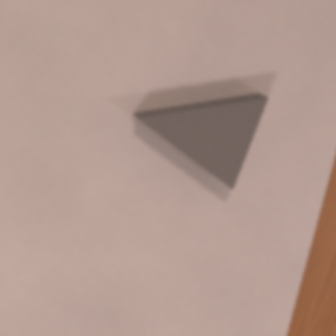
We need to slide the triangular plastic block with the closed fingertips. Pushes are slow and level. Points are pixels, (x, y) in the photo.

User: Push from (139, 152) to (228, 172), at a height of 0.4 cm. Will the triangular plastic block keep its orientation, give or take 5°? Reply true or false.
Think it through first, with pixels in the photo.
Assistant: In the photo, it goes mostly right.
The center of mass is at (209, 133).
The push's line passes below the center of mass.
Pushing right, below the center of mass, turns it counterclockwise.
Answer: false
